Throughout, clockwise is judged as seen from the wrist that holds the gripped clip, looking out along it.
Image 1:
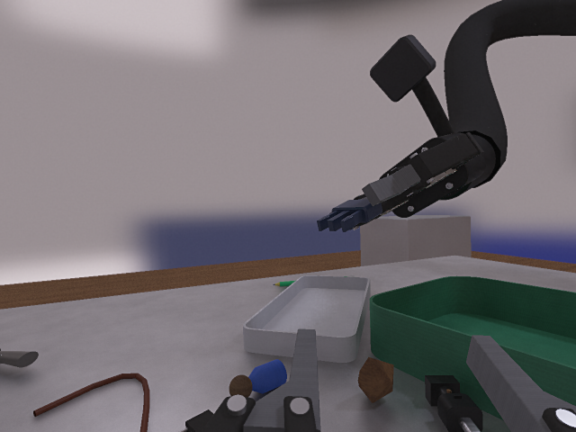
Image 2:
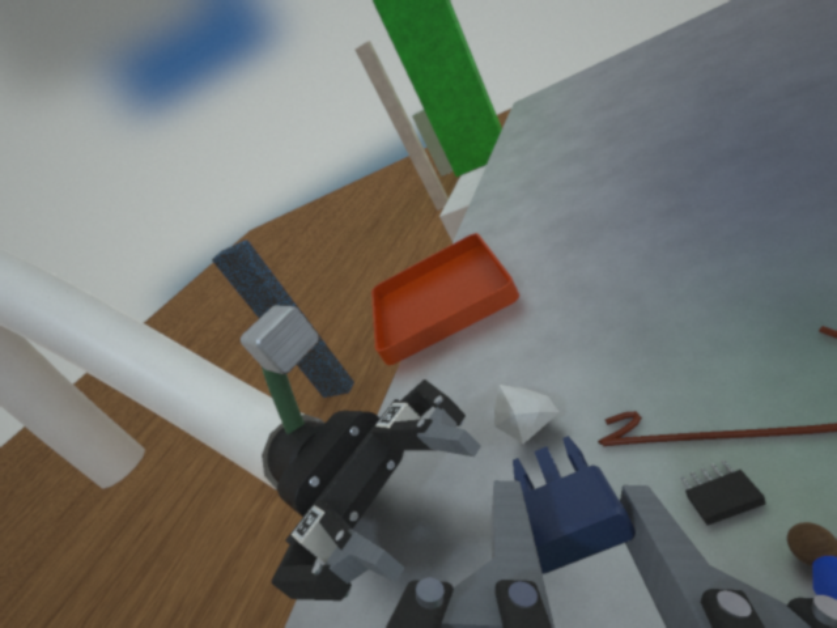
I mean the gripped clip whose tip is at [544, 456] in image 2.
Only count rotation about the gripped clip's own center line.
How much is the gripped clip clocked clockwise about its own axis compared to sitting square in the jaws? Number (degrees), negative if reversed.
-28
